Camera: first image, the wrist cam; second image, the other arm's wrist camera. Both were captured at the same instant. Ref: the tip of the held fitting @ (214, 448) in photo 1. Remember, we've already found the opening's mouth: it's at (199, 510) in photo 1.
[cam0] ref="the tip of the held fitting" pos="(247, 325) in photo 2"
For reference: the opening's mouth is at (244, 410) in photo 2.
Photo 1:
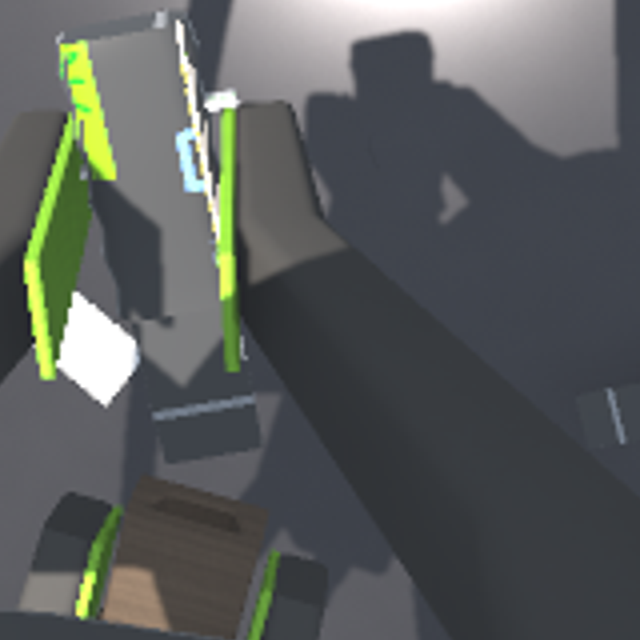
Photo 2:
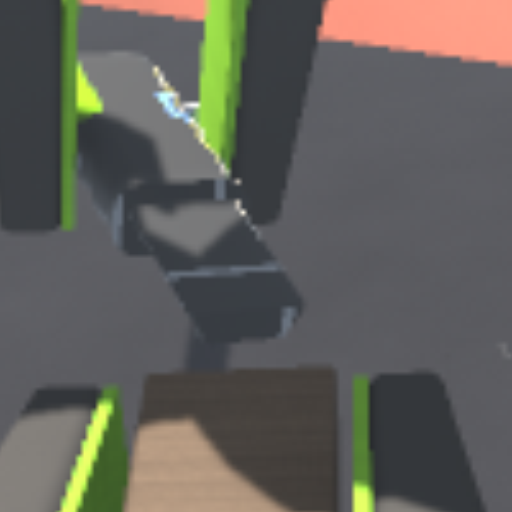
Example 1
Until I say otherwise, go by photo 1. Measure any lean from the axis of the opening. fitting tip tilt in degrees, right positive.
22

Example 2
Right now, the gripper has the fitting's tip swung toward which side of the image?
Right

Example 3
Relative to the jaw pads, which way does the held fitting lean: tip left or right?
right

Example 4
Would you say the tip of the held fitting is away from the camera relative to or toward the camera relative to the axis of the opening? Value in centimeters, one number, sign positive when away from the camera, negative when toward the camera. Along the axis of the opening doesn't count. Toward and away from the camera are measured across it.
-0.24

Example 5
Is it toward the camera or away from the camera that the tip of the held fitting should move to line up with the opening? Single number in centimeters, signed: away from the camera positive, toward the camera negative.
+0.24

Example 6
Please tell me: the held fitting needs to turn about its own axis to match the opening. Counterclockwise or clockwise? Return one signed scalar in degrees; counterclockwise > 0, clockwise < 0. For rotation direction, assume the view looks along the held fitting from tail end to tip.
-12

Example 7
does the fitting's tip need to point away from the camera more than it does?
no

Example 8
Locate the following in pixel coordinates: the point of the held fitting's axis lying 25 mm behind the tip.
(173, 261)

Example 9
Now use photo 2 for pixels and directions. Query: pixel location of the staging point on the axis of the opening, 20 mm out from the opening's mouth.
(253, 296)

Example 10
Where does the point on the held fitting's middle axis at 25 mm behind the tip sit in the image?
(167, 196)

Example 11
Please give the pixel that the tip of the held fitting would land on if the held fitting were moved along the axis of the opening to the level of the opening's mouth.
(242, 389)

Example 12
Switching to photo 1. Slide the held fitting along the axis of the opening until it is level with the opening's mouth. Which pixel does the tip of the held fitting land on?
(196, 521)

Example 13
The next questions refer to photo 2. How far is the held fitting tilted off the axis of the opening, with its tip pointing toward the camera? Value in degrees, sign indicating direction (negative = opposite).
-2
